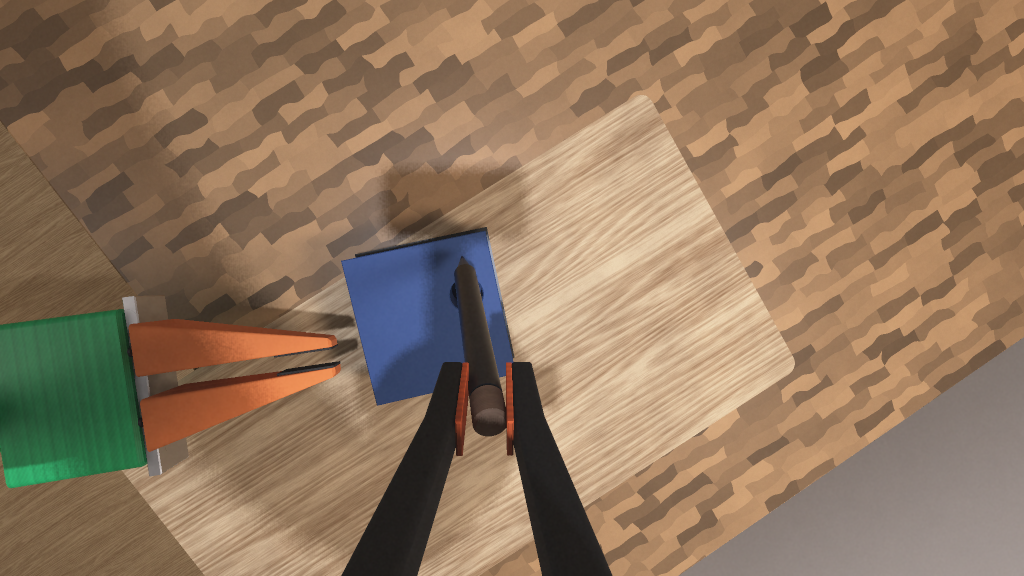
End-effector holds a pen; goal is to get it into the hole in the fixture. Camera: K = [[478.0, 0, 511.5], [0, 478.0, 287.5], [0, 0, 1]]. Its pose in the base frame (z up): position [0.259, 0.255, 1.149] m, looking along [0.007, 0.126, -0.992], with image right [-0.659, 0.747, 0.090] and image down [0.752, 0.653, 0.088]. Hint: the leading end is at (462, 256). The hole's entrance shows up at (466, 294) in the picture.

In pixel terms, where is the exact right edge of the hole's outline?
(482, 294)

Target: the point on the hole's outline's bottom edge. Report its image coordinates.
(466, 310)

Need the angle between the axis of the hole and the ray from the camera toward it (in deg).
6°

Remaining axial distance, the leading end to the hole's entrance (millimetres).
Hard to tell when looking along the axis: probably 0 to 26 mm. A side view would settle it.

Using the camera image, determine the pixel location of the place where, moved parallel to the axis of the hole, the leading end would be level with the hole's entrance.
(462, 256)

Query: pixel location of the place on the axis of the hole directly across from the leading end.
(466, 296)

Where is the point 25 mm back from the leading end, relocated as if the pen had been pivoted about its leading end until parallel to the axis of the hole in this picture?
(461, 258)

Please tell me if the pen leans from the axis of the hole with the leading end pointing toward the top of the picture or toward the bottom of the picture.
up

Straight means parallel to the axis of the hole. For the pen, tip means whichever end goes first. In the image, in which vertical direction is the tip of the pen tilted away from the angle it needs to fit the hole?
Up

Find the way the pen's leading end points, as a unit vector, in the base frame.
[-0.22, -0.30, -0.93]

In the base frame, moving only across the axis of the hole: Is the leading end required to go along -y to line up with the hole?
no

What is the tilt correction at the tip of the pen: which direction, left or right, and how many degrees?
Right, 4°

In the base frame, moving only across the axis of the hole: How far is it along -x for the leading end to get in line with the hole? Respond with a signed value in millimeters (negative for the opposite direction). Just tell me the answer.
-14.5

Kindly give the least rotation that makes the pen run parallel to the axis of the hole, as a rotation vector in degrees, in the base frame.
[17, -13, 0]

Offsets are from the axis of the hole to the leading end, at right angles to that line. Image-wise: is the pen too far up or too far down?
Too far up

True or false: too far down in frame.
False
